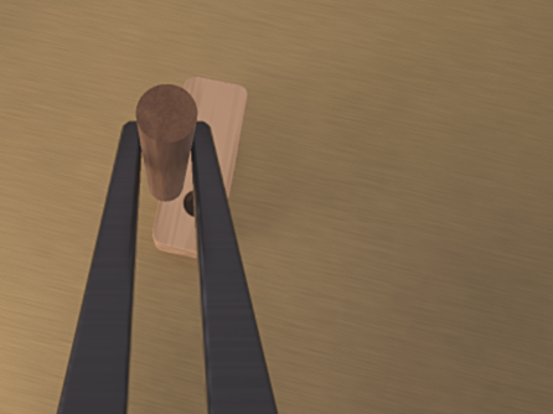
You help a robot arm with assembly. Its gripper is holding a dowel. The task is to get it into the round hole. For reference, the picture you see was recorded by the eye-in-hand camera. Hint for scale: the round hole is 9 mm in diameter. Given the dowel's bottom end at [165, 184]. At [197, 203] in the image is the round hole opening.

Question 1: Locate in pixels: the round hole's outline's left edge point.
[183, 203]
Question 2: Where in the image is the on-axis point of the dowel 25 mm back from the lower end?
[166, 161]
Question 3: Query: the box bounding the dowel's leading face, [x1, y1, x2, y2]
[148, 166, 183, 201]
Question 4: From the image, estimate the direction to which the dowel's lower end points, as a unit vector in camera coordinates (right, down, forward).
[0.00, 0.28, 0.96]
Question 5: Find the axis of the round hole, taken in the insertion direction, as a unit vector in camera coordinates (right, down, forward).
[0.00, 0.28, 0.96]
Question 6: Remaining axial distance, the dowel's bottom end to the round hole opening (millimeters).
Unclear when looking along the axis: probably 36 to 54 mm. A side view would help.
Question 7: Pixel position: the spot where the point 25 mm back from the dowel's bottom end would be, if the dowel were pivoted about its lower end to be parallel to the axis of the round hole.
[166, 161]
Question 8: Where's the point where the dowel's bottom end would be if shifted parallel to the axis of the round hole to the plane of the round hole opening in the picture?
[165, 207]
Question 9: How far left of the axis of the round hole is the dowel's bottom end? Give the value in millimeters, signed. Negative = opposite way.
+10.3
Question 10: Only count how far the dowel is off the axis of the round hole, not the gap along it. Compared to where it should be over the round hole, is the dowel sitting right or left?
left
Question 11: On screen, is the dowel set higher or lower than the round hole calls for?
lower
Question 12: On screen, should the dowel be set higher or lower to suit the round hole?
higher
